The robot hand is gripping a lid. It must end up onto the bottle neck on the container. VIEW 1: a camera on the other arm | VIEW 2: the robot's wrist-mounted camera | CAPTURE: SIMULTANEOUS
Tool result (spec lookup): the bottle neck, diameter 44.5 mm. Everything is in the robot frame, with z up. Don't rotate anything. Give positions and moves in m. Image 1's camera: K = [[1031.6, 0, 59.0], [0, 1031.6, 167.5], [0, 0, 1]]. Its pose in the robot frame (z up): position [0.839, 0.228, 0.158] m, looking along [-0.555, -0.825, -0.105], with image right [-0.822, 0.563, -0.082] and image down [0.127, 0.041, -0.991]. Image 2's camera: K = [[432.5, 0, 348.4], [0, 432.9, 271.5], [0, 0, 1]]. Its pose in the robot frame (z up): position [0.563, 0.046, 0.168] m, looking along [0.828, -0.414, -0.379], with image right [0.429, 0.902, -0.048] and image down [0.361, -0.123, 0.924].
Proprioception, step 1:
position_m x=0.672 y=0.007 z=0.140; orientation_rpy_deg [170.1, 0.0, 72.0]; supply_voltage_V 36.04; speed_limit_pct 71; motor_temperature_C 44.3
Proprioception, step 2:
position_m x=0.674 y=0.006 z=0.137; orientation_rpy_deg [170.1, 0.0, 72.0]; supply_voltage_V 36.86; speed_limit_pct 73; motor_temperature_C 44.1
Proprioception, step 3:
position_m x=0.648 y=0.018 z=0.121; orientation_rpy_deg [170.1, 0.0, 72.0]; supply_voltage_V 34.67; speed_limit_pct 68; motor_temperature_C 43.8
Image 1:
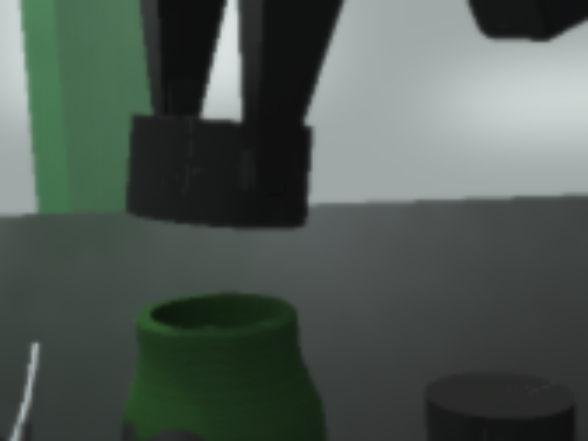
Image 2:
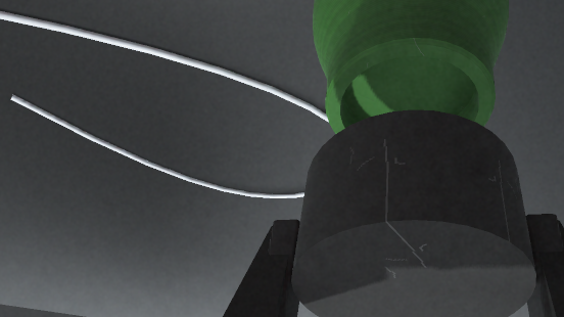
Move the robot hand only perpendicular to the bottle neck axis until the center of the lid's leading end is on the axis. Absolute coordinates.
x=0.650 y=0.018 z=0.121
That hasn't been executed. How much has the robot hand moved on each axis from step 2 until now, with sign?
x=-0.026 y=0.012 z=-0.016
